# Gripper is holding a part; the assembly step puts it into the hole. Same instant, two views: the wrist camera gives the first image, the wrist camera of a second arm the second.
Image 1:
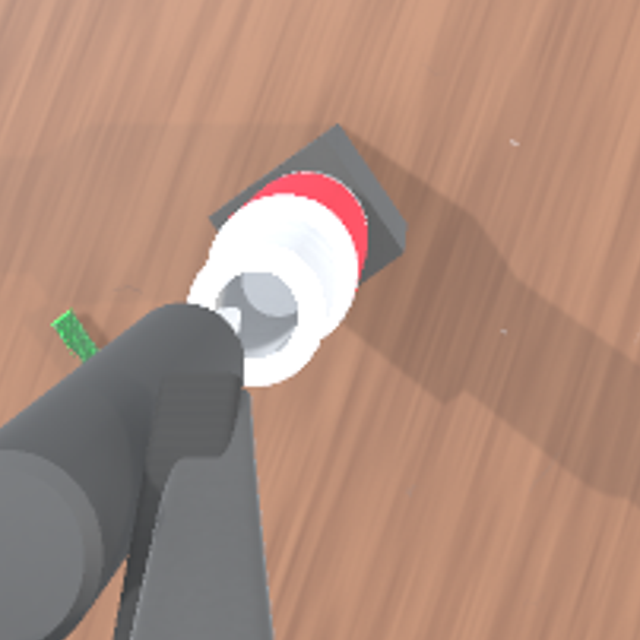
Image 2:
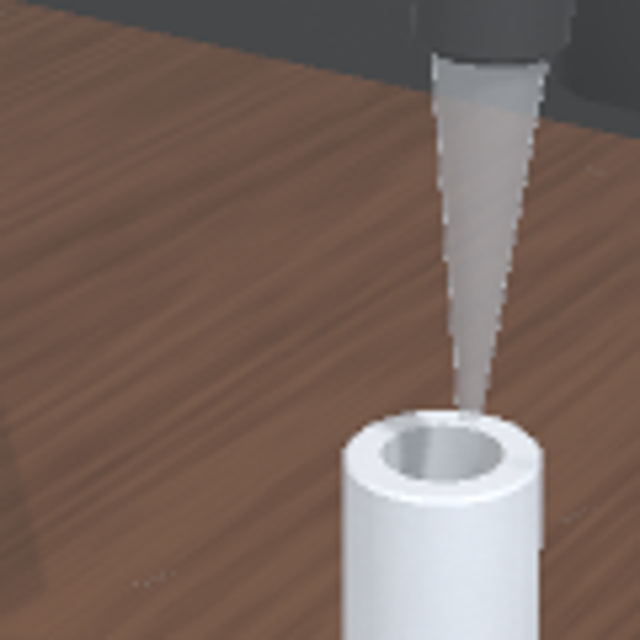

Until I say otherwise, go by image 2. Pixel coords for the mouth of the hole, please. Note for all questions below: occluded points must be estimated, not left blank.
[442, 453]
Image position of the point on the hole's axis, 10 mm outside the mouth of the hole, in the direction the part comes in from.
[443, 352]
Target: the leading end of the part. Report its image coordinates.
[469, 417]
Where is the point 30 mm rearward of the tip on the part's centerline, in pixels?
[486, 105]
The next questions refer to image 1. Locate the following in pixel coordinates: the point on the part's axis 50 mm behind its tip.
[158, 393]
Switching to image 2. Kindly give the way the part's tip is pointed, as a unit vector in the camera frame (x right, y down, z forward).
[-0.06, 0.93, 0.36]
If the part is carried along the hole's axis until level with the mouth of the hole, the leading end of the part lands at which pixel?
[468, 458]
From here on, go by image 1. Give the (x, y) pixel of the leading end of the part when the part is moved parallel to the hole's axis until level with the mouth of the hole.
[236, 310]
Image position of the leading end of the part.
[233, 315]
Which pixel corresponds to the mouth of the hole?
[255, 314]
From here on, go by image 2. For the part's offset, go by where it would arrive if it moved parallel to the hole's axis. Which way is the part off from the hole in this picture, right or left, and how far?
Right, 2.4 mm
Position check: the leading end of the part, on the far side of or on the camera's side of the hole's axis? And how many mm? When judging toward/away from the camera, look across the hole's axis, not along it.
Camera's side, 1.0 mm
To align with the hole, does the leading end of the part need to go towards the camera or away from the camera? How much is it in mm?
Away, 1.0 mm
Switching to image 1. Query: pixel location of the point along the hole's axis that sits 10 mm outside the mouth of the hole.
[248, 326]
